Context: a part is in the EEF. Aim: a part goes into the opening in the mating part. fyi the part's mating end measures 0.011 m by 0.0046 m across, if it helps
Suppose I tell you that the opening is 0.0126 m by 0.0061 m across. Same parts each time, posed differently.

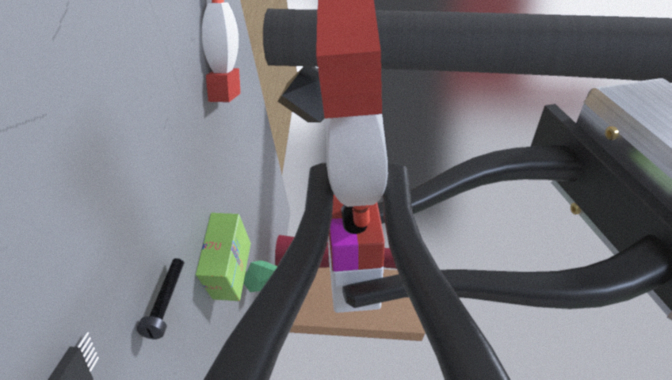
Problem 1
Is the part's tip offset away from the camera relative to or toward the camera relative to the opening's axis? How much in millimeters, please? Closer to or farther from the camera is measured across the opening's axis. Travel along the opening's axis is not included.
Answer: Away, 1 mm
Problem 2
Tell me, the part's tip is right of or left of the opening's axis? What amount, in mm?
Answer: Right, 2 mm
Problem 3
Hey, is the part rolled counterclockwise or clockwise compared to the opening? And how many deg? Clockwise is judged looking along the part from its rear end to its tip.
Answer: Clockwise, 4.0°
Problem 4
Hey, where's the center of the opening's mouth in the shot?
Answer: (354, 217)

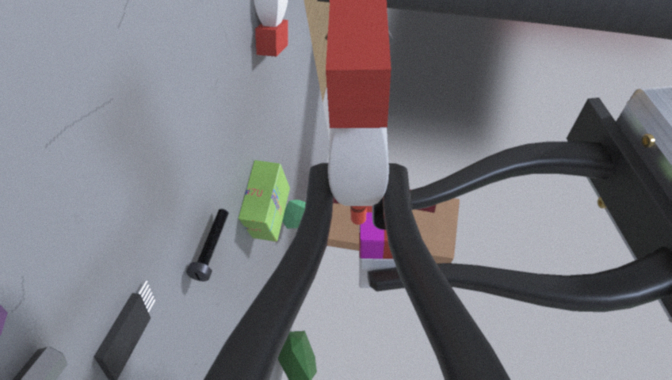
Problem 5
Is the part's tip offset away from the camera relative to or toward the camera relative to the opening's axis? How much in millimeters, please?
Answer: Toward, 8 mm
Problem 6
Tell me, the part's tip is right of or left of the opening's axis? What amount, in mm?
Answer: Left, 8 mm
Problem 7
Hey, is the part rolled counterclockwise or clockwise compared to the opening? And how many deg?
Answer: Counterclockwise, 0.4°
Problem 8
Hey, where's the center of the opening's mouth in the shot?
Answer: (383, 212)

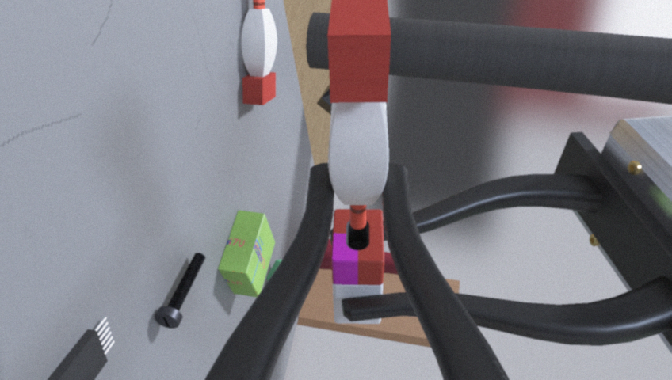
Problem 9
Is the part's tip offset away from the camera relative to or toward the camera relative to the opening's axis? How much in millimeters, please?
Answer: 0 mm
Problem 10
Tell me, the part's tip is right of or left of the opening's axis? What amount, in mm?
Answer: 0 mm
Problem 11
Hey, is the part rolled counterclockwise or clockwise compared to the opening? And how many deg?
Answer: 0.0°
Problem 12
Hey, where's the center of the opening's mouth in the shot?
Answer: (357, 233)

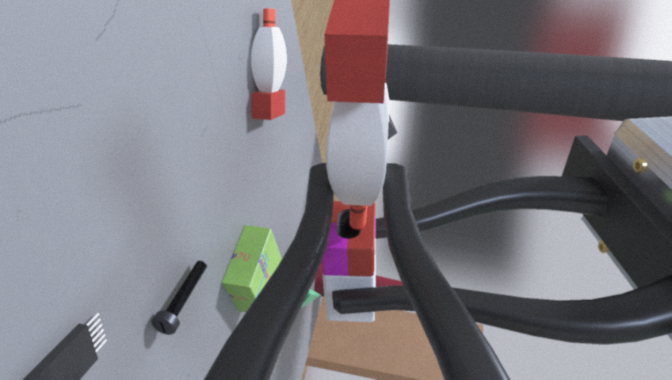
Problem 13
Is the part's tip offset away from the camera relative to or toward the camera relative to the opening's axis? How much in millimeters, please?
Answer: 0 mm
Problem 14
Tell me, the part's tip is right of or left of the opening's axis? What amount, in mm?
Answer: Right, 3 mm
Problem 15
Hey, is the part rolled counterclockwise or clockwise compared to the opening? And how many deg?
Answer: Clockwise, 1.9°
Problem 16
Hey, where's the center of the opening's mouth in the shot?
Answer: (349, 223)

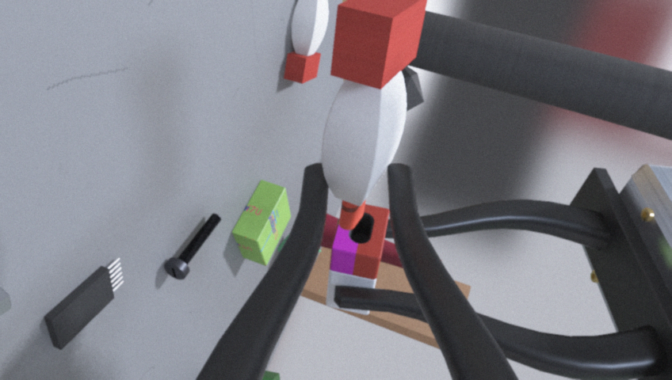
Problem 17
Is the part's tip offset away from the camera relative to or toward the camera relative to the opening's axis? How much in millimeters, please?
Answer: Toward, 8 mm
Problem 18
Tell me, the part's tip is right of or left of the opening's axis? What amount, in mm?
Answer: Left, 4 mm
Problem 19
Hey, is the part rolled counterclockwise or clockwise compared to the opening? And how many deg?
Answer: Clockwise, 14.1°
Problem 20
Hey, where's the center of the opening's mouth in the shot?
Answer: (361, 227)

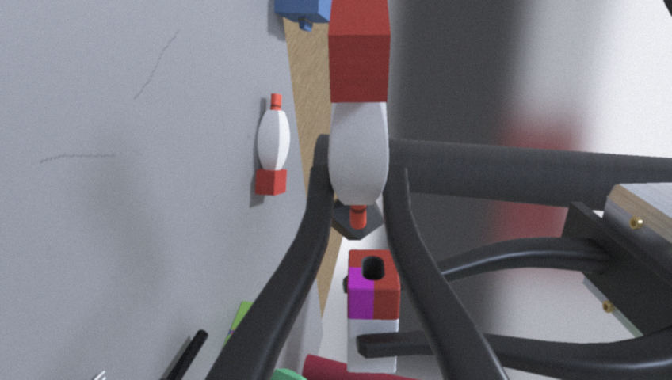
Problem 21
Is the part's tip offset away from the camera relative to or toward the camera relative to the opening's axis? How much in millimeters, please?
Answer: 0 mm
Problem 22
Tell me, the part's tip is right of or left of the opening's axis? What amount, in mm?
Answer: Left, 5 mm
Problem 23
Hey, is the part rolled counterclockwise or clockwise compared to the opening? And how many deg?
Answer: 0.0°
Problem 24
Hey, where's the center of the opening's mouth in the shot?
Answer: (372, 267)
